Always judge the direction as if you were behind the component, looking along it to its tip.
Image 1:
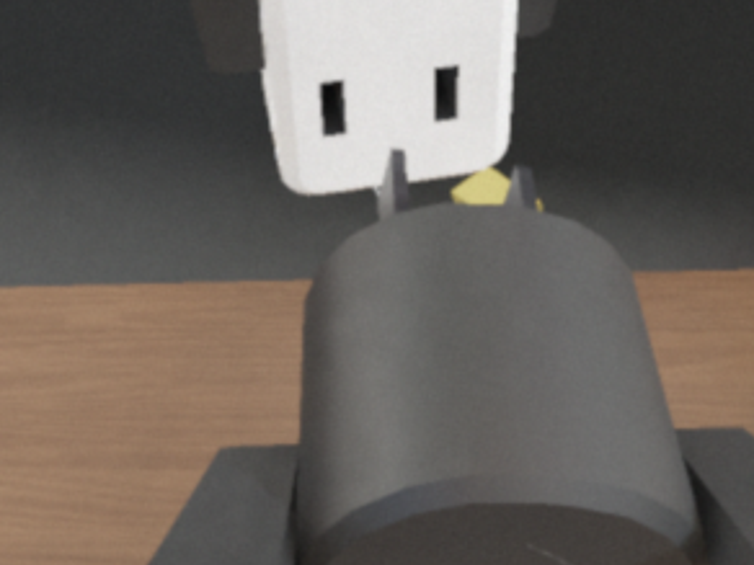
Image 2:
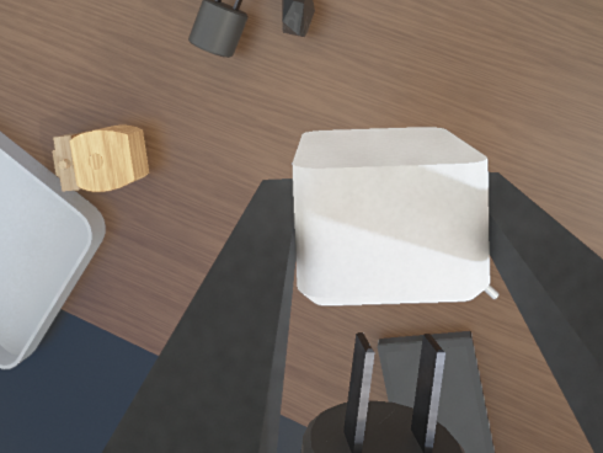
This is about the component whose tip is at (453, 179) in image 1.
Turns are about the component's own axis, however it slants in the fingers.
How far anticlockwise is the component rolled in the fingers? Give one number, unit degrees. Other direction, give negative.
-13

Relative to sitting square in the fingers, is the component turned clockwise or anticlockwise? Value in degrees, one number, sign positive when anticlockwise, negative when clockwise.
-13

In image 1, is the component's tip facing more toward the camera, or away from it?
away
